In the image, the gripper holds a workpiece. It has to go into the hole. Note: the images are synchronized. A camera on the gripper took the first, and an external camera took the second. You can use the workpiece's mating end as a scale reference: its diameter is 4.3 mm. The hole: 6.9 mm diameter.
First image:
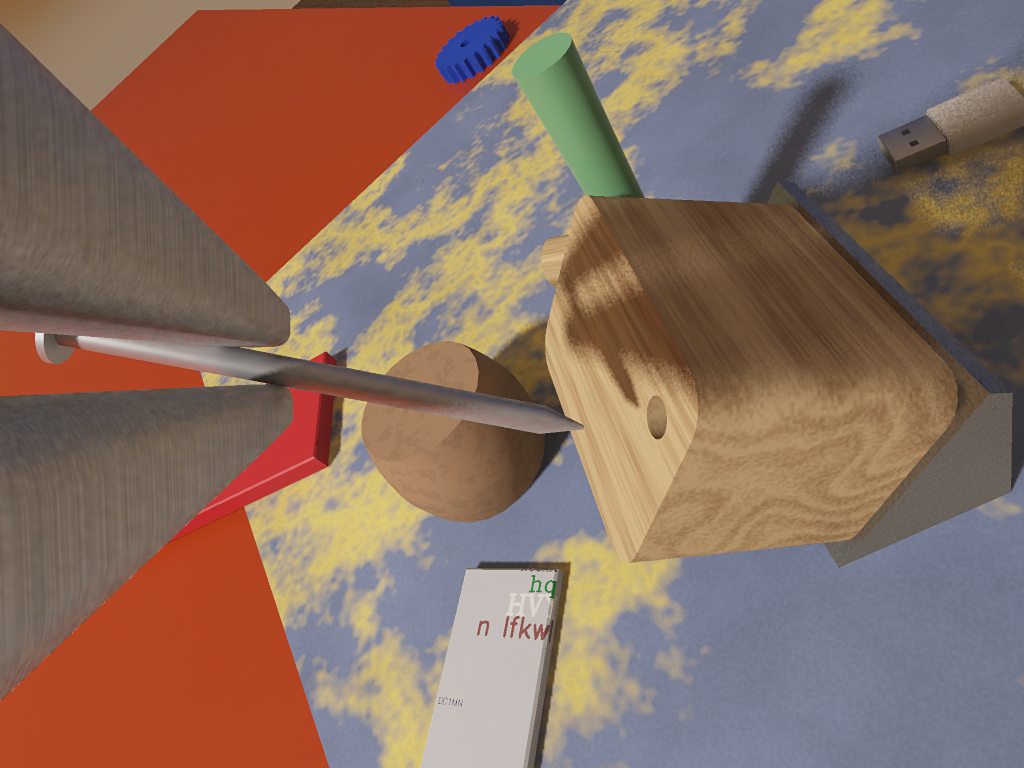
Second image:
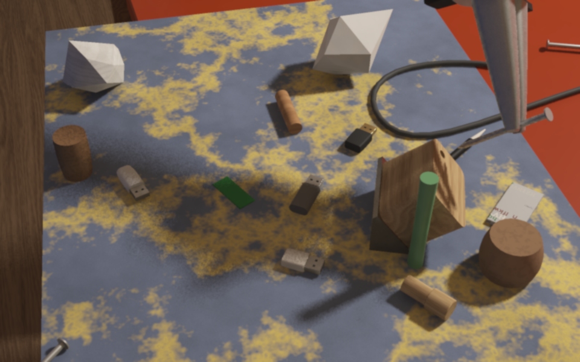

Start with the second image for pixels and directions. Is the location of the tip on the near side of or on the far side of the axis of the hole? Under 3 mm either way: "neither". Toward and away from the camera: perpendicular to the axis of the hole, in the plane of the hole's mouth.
neither
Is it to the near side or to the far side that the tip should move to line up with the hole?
Near side
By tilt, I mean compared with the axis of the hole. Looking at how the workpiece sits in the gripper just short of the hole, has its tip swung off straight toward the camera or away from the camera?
Its tip has swung 13° away from the camera.
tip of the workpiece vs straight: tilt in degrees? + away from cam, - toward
+13°
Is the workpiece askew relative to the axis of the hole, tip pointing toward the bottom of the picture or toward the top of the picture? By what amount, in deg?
Up, 4 deg
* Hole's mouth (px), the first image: (656,417)
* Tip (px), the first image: (583,427)
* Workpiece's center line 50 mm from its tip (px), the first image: (244,363)
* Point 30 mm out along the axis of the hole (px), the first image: (466,425)
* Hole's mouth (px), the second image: (442,154)
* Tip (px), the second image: (457,147)
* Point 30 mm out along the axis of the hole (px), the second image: (478,137)
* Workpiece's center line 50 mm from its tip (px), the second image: (516,126)
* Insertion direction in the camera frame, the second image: [-0.77, 0.39, 0.51]
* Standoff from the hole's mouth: 12.1 mm
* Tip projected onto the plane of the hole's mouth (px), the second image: (443,154)
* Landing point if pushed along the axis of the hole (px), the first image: (656,423)
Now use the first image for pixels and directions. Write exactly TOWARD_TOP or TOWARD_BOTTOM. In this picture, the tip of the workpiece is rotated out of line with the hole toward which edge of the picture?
TOWARD_BOTTOM
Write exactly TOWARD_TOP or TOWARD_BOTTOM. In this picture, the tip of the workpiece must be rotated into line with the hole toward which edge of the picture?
TOWARD_TOP
